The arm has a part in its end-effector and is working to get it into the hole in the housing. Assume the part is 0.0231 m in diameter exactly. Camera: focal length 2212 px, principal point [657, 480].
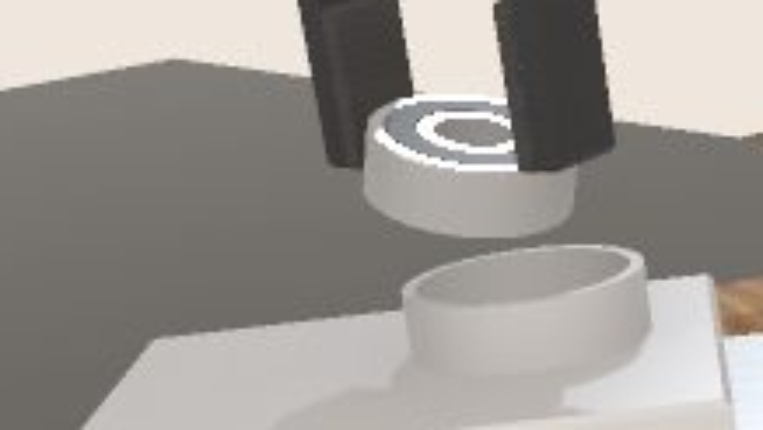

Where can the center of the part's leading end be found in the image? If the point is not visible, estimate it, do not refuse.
[468, 195]
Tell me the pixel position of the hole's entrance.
[522, 274]
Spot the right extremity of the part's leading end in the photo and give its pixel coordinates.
[571, 202]
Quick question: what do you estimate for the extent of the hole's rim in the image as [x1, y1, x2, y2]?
[415, 248, 629, 303]
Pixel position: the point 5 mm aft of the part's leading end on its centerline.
[472, 152]
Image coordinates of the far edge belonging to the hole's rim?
[518, 252]
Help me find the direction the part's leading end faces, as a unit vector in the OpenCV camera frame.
[-0.12, 0.86, 0.49]
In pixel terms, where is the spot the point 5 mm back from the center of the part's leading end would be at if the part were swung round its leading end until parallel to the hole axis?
[461, 150]
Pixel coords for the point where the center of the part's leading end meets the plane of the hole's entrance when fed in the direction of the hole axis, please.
[480, 276]
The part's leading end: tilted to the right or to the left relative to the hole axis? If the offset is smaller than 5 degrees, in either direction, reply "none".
Left
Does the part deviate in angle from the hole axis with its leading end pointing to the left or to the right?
Left
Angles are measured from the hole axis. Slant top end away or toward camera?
away
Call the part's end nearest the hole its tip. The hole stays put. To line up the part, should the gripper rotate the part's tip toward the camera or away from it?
Rotate the tip 13° toward the camera.
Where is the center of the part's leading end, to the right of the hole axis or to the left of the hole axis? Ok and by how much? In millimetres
Left, 4.7 mm
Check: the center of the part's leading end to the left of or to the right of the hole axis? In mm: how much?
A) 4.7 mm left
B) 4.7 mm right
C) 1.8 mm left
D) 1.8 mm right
A
